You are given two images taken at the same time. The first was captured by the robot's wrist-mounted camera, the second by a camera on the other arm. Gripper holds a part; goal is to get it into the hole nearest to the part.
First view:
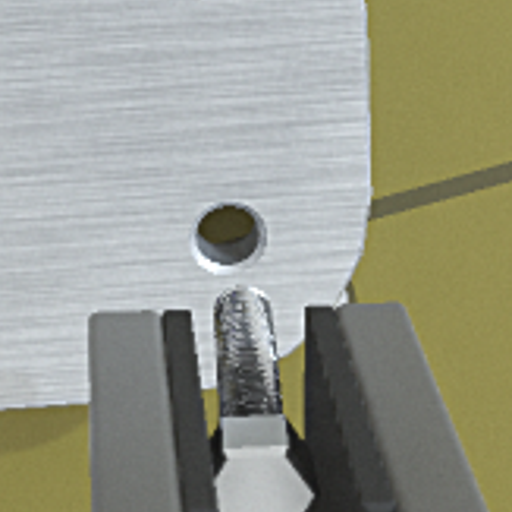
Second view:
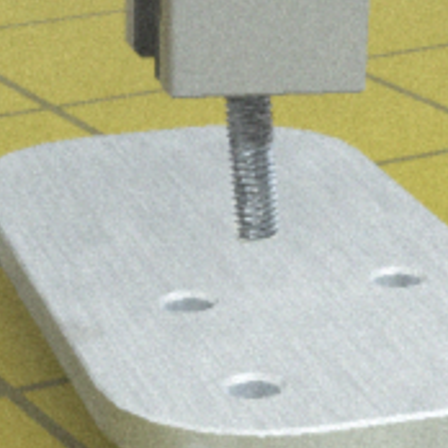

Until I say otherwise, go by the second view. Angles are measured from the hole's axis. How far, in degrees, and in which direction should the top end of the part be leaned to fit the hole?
2.6° to the right
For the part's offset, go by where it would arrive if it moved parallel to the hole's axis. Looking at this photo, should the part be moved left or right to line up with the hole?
It should be moved left.
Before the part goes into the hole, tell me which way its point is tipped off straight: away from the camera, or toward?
Toward
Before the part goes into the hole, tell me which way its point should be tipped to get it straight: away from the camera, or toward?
Away
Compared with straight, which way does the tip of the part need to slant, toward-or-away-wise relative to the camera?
Away from the camera
